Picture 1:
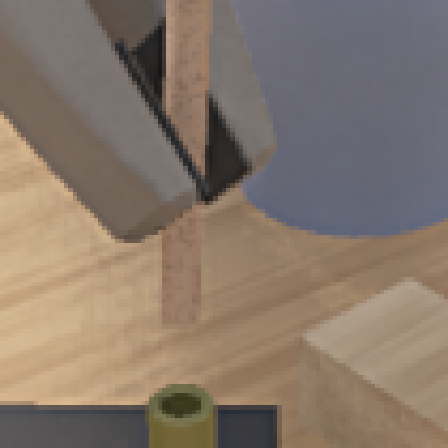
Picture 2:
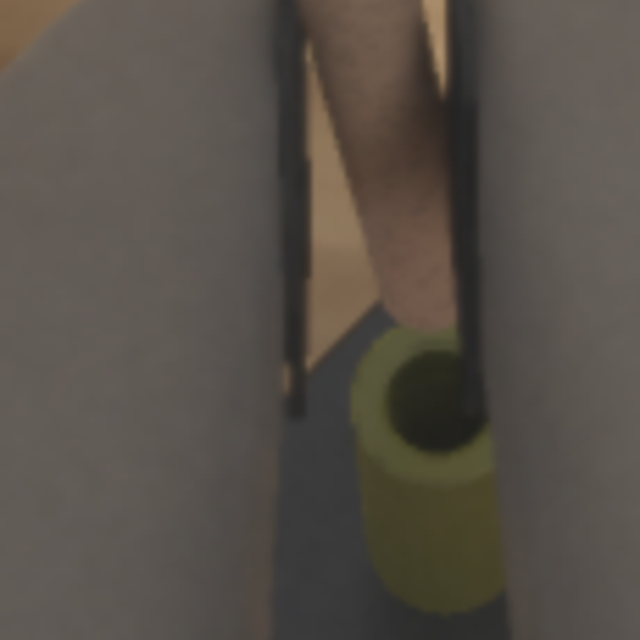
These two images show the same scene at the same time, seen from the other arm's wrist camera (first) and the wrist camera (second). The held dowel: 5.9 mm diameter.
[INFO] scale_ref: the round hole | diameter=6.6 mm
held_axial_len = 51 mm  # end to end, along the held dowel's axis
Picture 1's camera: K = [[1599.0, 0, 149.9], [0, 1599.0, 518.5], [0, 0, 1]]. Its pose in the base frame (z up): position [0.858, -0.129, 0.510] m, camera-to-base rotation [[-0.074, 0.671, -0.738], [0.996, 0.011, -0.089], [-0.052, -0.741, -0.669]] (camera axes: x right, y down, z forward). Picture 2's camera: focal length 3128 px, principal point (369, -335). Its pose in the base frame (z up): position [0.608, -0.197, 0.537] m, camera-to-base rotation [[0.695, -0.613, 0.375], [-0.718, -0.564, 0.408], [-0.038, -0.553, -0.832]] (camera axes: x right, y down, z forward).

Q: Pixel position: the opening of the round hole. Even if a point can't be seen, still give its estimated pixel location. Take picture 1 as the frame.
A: (180, 402)
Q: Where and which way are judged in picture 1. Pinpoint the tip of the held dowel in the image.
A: (179, 317)
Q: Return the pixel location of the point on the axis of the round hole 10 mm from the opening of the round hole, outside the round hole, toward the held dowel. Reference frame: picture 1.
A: (178, 351)
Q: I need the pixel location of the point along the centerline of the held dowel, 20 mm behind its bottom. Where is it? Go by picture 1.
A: (183, 199)
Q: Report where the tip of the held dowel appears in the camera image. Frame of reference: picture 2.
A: (430, 281)
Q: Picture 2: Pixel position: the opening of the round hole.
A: (438, 398)
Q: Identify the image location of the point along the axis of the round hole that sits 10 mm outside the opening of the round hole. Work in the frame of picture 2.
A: (434, 337)
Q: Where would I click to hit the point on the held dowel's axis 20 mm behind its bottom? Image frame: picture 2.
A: (391, 128)
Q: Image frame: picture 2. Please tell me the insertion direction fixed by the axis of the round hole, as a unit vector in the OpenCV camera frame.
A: [0.04, 0.55, 0.83]
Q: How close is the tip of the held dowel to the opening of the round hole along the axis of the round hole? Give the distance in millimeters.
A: 16.8 mm
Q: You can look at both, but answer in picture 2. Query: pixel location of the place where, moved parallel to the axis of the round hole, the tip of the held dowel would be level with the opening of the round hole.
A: (436, 388)
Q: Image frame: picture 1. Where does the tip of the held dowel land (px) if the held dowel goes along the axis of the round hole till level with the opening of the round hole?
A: (183, 403)
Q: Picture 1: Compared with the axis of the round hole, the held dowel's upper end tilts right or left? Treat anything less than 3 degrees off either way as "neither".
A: Right
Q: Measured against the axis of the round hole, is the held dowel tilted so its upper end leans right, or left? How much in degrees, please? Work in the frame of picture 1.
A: 3.8 degrees right
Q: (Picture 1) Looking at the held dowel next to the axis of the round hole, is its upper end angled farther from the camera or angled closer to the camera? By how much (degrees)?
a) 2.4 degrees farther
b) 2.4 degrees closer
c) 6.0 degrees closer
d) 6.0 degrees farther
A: a
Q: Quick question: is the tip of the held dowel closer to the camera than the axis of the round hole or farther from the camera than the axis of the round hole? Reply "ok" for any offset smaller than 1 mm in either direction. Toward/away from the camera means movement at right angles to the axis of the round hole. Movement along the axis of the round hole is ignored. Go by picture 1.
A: ok
